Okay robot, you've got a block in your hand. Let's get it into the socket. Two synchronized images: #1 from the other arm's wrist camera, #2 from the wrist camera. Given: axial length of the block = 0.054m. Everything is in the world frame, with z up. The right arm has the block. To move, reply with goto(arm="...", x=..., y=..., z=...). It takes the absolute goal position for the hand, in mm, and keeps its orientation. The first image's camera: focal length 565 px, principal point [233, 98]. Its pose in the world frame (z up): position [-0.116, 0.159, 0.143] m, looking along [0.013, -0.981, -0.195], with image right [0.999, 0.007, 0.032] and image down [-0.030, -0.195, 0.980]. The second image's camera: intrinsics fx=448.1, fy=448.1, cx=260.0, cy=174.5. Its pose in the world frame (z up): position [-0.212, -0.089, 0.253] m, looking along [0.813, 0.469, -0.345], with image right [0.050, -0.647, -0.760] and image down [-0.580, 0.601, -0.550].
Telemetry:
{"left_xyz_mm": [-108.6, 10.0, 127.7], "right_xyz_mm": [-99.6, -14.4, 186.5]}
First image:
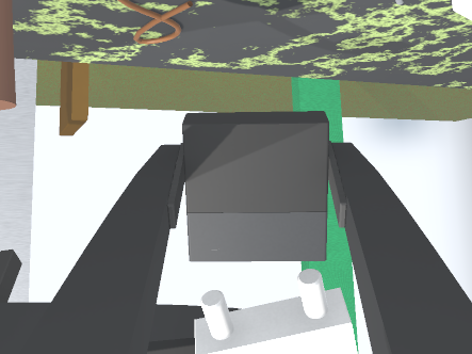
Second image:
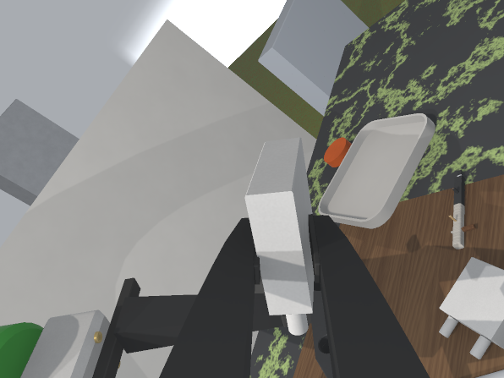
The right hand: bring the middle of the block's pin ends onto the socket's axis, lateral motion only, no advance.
goto(arm="right", x=-99.9, y=-19.9, z=183.7)
